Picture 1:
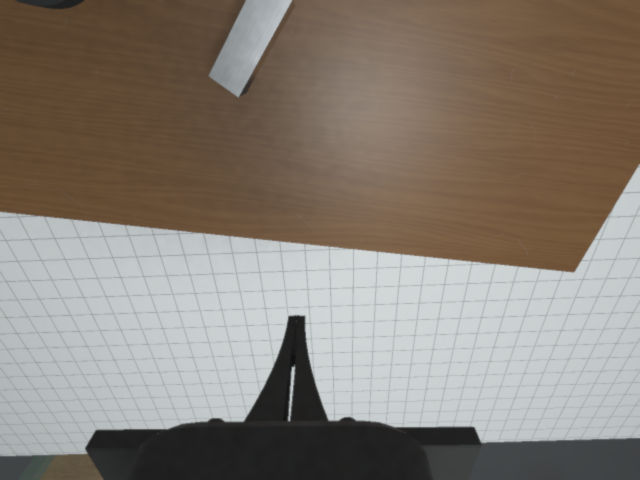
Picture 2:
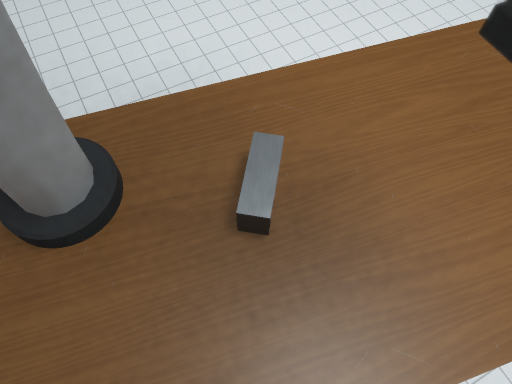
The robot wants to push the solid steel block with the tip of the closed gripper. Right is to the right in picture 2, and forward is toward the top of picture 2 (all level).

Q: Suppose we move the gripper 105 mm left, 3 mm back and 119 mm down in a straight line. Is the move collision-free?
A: Yes.
